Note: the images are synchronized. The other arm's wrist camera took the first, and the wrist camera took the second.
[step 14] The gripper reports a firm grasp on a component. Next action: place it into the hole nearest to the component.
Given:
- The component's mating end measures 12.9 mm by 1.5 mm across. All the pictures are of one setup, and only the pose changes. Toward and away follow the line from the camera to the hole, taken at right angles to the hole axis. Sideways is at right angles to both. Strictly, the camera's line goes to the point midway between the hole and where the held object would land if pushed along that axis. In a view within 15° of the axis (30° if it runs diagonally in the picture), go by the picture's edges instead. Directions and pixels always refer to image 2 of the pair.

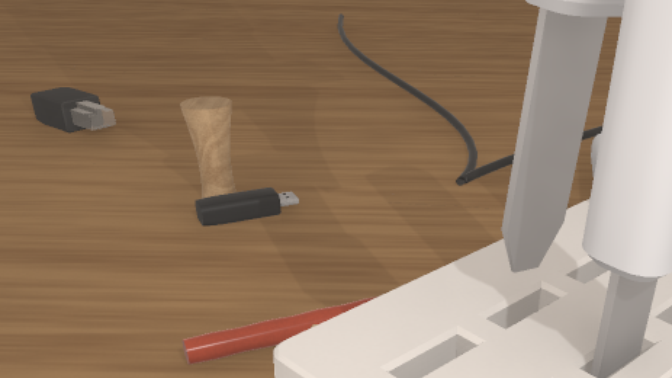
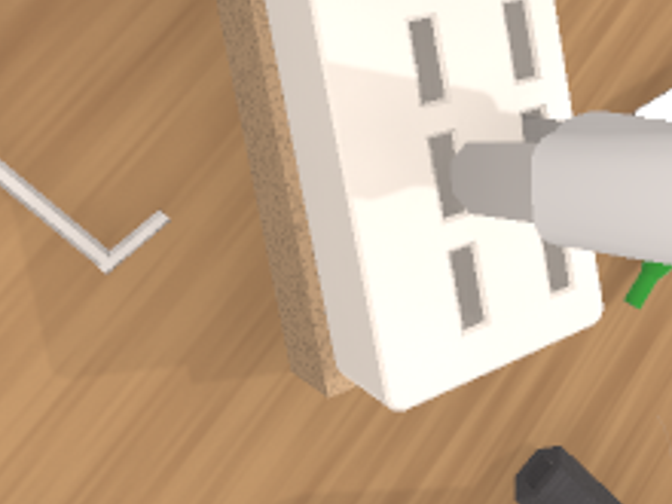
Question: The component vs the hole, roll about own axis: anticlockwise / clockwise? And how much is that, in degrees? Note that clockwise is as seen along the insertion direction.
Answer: 10 deg clockwise
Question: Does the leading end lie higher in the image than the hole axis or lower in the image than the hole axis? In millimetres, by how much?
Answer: 0.2 mm higher
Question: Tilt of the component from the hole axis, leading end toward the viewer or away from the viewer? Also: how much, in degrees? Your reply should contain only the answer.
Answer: 2 deg away

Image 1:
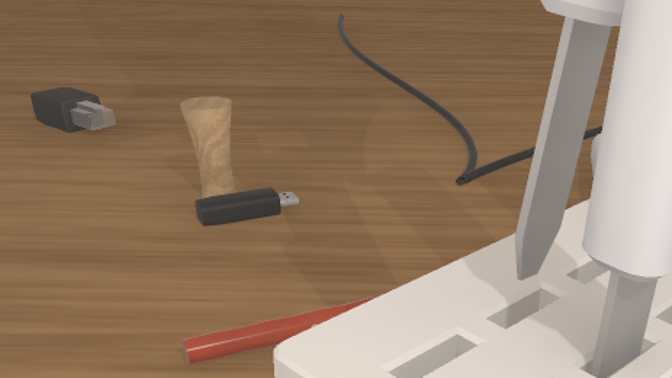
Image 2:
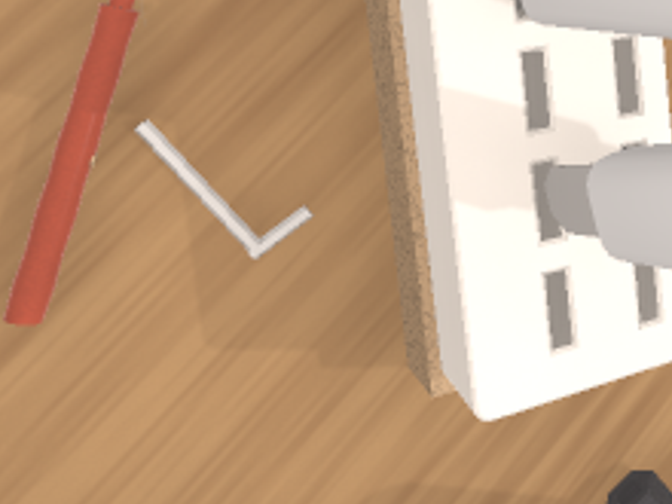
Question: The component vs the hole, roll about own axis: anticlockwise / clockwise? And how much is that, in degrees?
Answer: 6 deg anticlockwise
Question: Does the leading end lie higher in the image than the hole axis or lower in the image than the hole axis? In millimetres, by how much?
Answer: 0.5 mm higher
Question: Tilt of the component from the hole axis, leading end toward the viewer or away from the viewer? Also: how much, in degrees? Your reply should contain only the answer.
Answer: 6 deg away

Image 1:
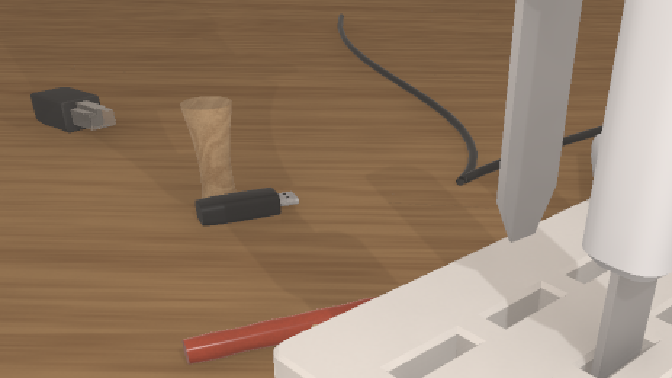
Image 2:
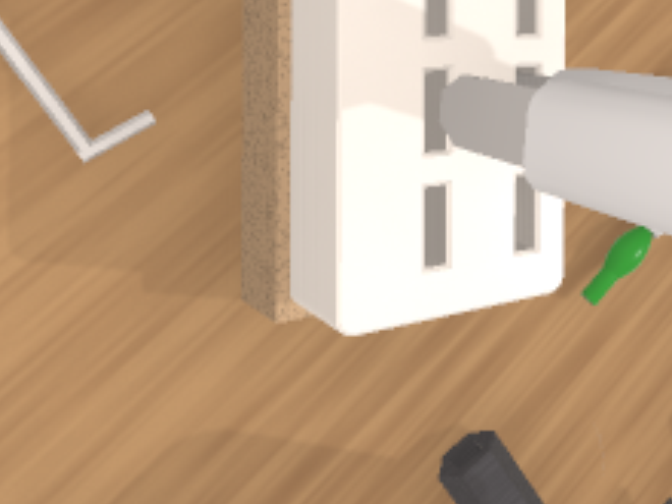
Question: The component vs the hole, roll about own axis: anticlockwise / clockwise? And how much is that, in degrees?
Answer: 5 deg clockwise
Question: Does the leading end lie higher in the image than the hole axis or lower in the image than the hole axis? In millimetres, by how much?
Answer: 1.2 mm higher
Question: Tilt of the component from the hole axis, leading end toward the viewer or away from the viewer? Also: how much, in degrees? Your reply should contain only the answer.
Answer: 1 deg toward

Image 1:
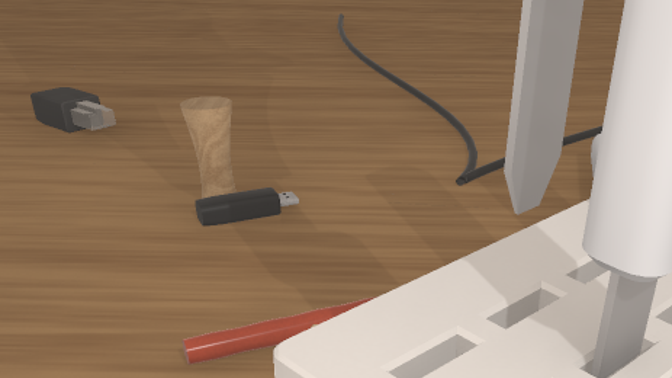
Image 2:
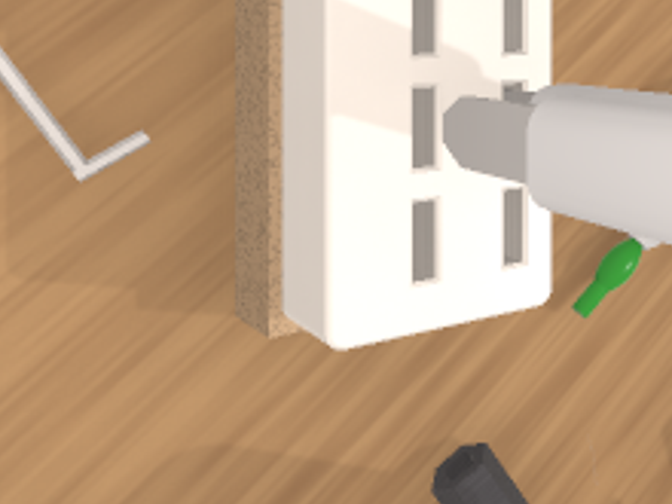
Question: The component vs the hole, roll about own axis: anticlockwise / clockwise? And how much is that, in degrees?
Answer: 0 deg
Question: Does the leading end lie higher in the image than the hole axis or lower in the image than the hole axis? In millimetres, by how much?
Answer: 0.7 mm higher
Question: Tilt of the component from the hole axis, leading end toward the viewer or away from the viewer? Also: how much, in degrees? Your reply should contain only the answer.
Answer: 0 deg

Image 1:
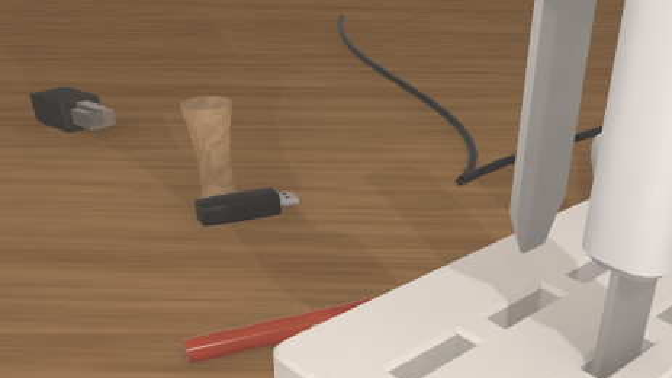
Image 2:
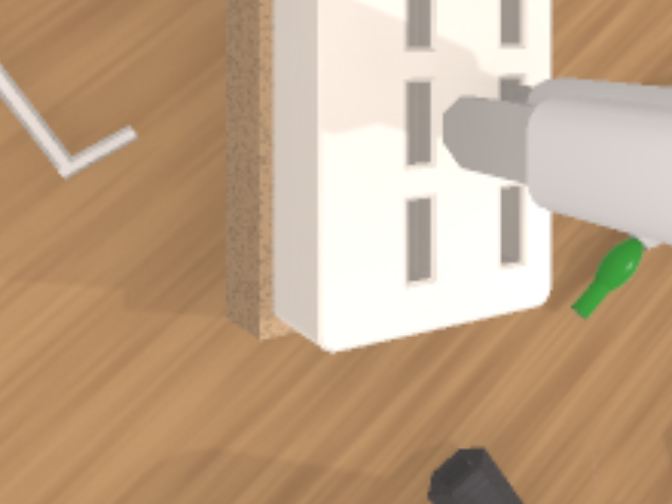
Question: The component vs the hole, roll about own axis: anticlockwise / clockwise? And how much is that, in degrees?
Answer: 0 deg
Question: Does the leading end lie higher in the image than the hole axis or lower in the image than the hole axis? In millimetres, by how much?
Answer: 0.0 mm
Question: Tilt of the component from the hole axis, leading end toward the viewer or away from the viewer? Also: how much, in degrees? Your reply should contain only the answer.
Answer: 0 deg

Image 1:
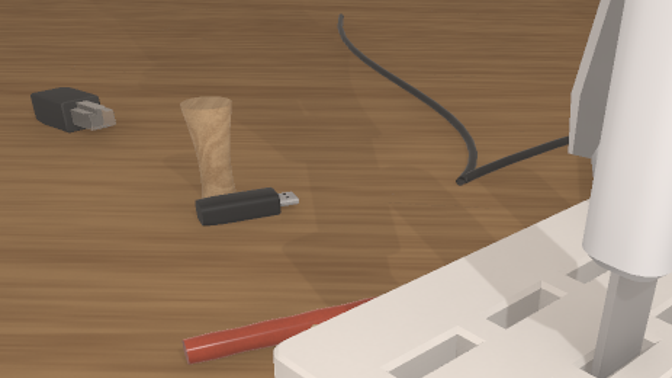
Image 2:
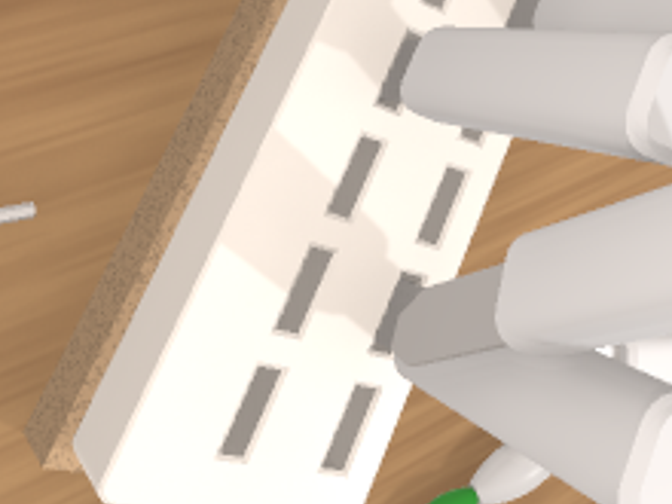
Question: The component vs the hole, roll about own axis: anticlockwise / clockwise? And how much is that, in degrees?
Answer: 0 deg
